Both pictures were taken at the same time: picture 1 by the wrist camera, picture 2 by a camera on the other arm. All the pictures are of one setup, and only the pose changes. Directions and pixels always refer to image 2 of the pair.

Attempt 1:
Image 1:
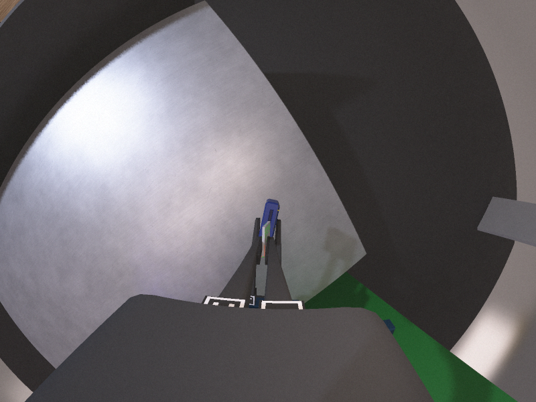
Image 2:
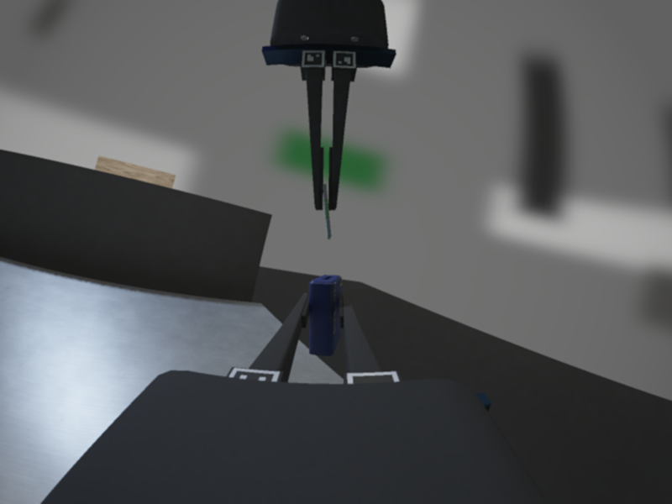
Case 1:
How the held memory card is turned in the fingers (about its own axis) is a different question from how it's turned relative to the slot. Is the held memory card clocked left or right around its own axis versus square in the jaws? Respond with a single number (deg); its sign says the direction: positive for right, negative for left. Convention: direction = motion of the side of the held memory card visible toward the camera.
0.0
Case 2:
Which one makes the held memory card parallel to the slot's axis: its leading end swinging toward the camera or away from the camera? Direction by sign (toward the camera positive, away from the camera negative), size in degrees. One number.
-1.0
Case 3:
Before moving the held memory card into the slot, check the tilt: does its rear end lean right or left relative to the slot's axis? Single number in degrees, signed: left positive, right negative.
6.7
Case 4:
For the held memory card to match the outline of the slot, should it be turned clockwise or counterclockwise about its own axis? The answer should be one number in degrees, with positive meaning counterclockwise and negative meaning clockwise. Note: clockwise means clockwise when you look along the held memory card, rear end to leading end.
-10.8
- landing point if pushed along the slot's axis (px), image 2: [328, 278]

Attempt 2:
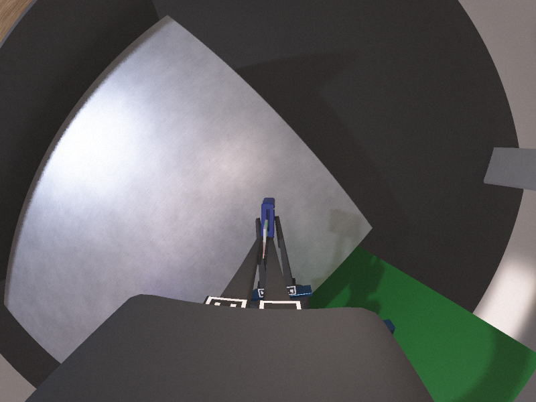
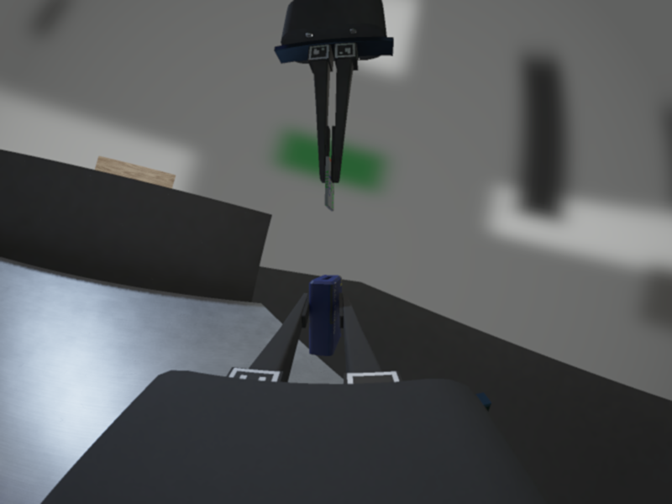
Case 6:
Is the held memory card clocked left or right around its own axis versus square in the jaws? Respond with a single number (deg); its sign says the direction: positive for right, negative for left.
0.0
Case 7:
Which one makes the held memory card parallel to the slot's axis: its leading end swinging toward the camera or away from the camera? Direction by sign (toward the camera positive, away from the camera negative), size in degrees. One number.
0.0
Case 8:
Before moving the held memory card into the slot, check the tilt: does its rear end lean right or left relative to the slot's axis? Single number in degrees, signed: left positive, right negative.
0.0
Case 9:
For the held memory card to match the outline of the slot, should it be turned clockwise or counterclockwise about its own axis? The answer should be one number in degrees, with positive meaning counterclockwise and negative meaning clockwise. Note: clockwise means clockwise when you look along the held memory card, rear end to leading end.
0.0
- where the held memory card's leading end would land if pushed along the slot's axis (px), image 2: [327, 277]

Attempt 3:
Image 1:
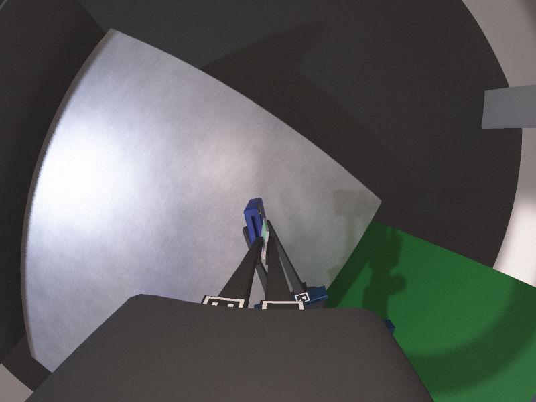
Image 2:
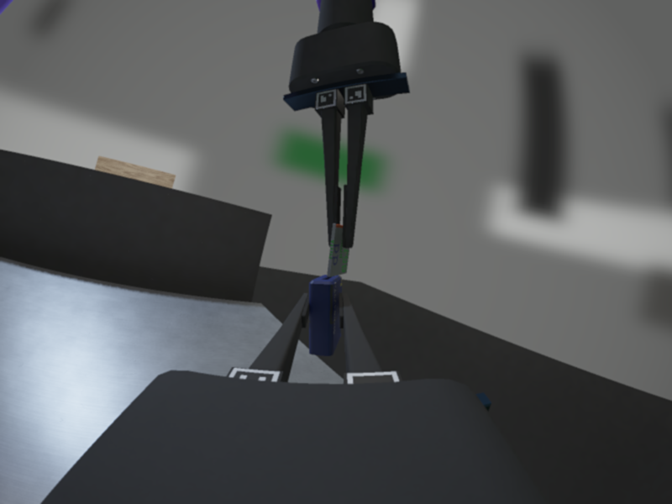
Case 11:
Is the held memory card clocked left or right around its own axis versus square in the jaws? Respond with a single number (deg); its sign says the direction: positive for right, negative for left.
-6.8
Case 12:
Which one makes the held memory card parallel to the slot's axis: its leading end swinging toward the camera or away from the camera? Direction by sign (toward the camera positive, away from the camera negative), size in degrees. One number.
4.6
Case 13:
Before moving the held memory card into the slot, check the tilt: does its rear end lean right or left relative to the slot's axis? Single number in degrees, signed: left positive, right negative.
-5.4
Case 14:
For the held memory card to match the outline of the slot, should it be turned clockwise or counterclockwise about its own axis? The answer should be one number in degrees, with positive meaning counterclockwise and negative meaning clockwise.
19.0
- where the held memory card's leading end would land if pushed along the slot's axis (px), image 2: [337, 278]

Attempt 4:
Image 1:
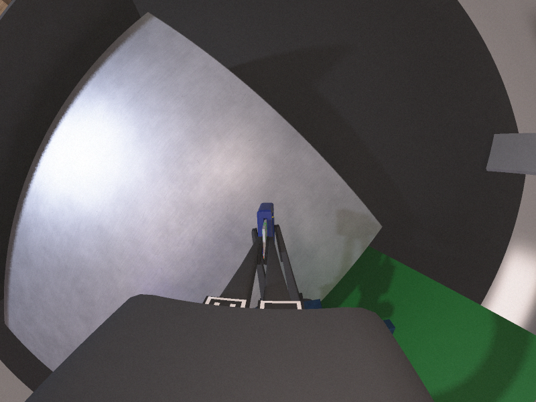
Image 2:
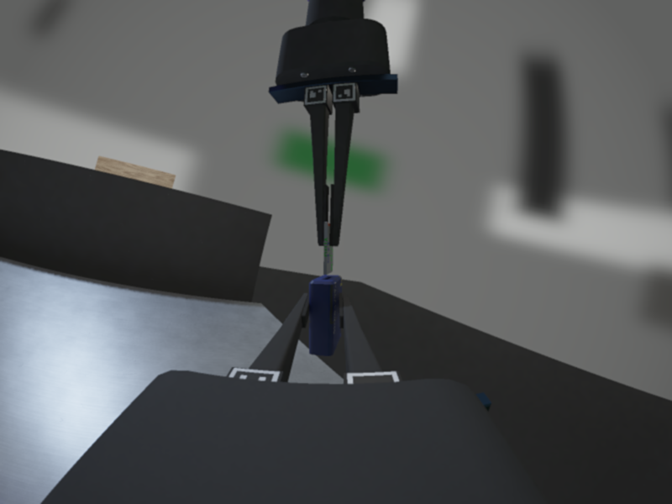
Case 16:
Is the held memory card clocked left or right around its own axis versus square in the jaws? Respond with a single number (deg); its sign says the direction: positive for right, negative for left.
3.4
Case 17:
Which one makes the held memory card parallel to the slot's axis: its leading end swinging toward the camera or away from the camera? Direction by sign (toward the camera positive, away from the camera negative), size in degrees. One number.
0.1
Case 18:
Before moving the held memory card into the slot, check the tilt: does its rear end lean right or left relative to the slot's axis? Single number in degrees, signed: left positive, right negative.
0.0
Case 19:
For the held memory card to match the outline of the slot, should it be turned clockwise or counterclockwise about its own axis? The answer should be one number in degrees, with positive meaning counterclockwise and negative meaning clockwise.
0.0
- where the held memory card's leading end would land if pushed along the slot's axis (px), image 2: [328, 277]
